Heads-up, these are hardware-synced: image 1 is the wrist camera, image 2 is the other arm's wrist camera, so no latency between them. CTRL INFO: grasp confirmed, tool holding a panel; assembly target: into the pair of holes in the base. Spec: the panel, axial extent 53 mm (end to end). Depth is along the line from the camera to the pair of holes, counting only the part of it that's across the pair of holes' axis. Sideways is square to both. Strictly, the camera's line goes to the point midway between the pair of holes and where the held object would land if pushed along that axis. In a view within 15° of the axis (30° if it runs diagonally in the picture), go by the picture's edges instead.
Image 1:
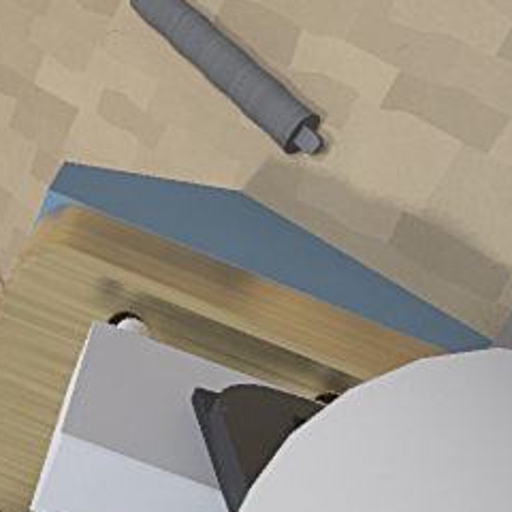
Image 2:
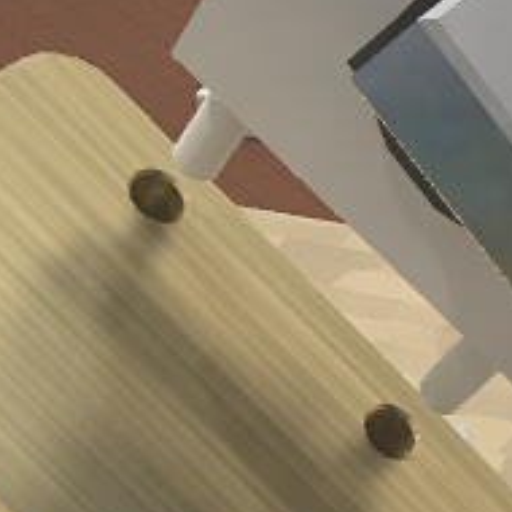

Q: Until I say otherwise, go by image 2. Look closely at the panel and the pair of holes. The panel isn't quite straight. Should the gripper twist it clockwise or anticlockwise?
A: clockwise
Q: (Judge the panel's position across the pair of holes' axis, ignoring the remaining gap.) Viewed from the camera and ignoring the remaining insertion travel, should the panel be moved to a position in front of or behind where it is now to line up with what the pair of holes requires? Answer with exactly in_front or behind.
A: in_front
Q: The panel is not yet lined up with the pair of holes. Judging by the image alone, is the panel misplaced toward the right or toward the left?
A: Toward the right
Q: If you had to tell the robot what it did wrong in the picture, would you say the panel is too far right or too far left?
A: I'd say it's too far right.
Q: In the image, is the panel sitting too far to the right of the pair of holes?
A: Yes
